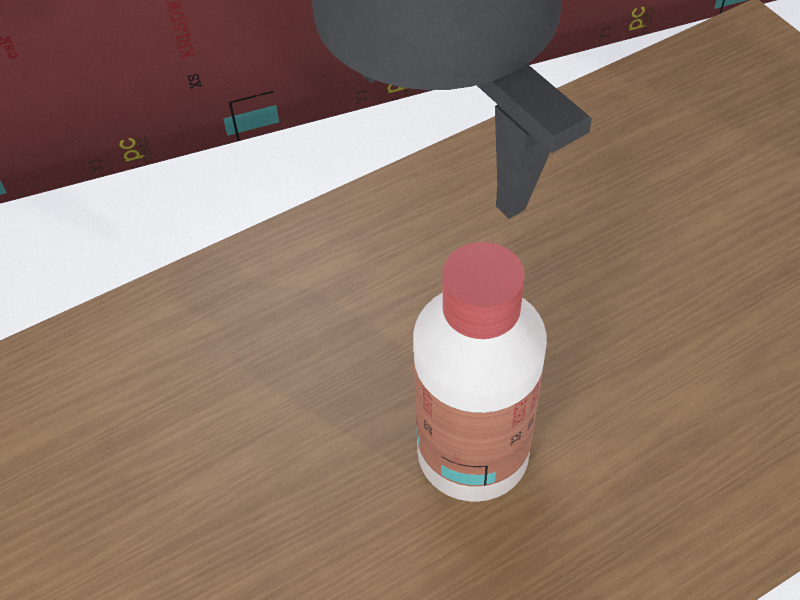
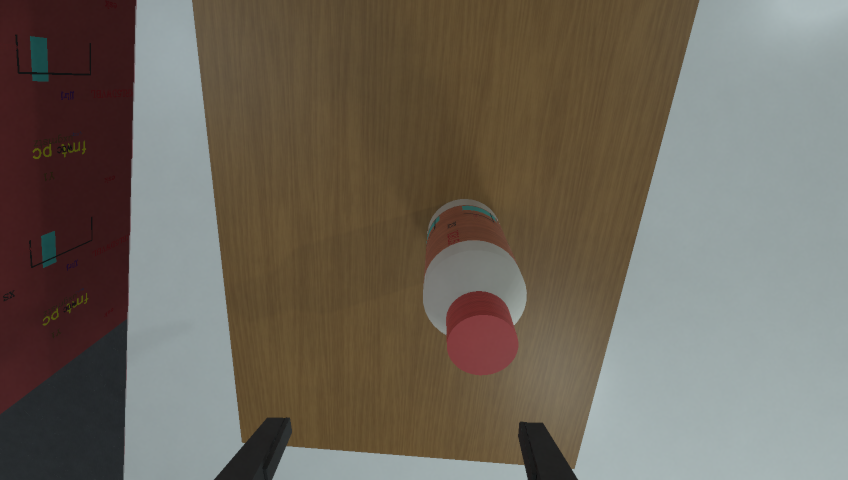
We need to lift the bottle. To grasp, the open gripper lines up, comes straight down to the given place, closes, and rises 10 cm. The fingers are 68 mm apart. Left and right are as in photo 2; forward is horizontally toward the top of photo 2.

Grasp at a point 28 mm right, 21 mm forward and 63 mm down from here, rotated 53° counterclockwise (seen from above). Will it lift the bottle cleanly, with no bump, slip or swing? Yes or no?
No
